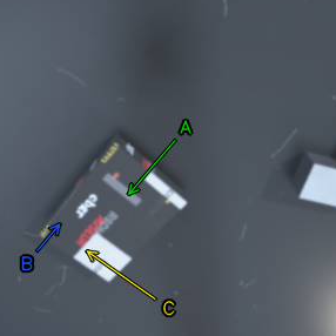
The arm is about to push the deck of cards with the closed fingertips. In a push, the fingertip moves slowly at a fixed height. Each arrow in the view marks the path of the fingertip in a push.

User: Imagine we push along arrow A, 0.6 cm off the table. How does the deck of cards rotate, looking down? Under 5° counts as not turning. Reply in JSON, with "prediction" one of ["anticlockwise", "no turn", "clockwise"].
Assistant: {"prediction": "no turn"}
